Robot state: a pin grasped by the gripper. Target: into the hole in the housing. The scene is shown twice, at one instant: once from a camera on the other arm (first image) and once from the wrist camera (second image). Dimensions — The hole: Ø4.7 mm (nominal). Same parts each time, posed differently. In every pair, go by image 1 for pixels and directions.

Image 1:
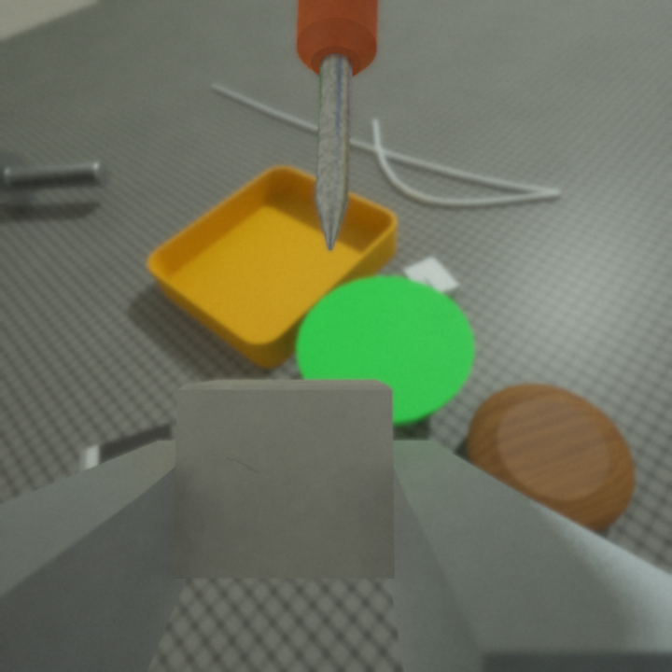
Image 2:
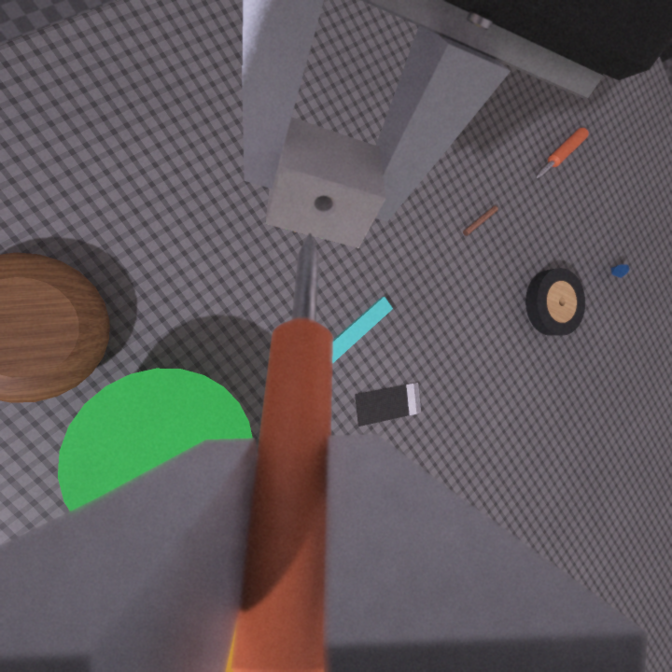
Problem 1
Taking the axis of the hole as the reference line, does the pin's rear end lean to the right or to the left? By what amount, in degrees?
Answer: 2 deg right
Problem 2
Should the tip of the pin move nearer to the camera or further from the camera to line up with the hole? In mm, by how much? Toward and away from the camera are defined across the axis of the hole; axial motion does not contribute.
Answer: 4.9 mm further
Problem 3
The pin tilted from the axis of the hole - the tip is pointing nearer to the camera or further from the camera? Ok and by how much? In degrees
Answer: 1 deg nearer

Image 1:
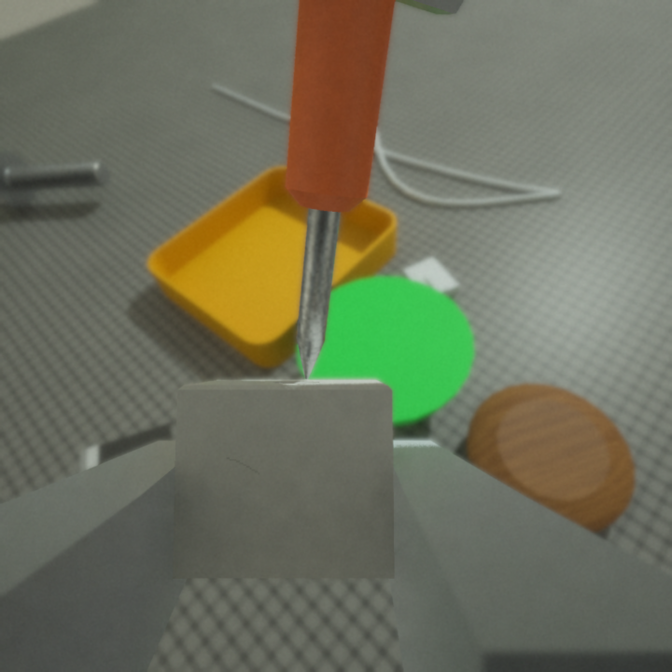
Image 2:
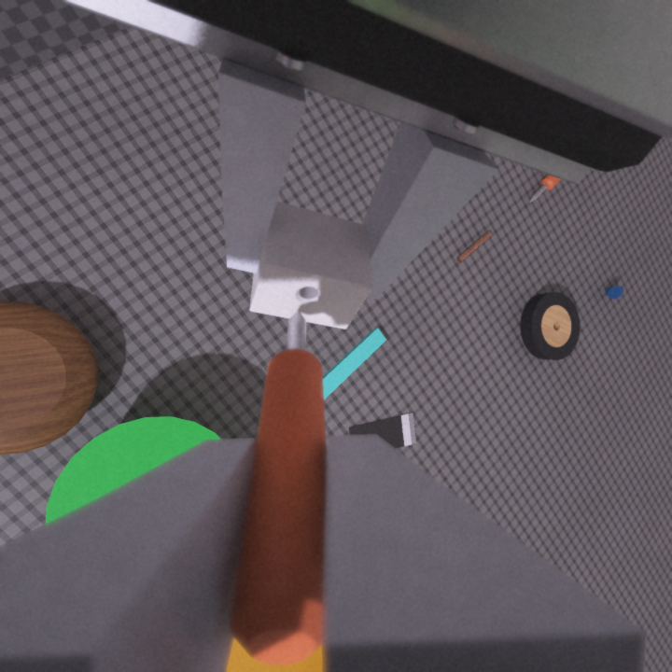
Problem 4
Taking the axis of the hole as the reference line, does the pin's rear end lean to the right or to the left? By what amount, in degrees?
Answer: 5 deg right
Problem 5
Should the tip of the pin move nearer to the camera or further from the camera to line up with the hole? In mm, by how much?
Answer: 6.1 mm nearer
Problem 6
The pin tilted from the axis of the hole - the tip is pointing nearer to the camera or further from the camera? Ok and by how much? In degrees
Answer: 25 deg further

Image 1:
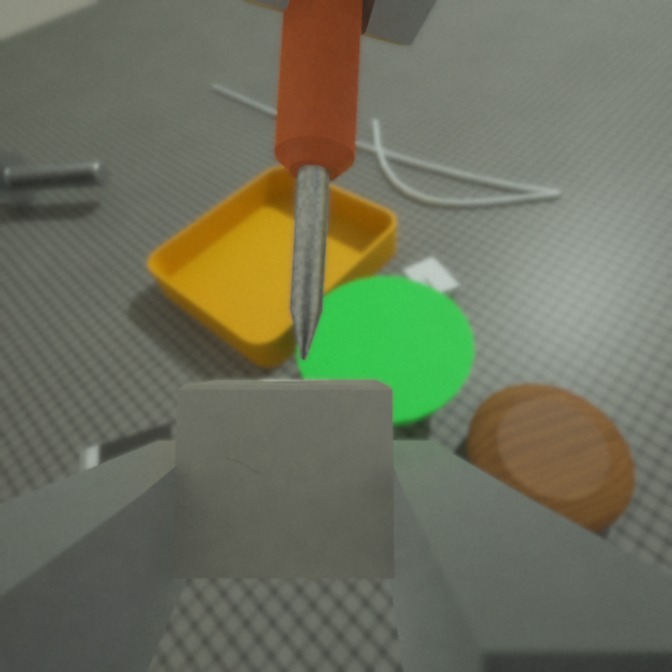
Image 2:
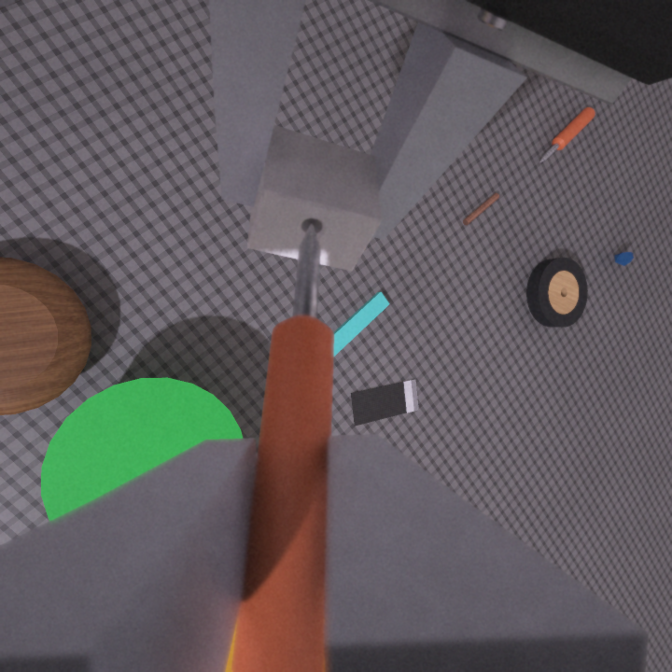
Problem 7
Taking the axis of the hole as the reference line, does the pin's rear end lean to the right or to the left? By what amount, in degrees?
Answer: 3 deg right
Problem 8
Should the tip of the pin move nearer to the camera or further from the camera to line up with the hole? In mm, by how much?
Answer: 3.9 mm further
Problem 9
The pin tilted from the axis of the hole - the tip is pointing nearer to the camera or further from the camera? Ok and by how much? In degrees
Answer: 1 deg nearer
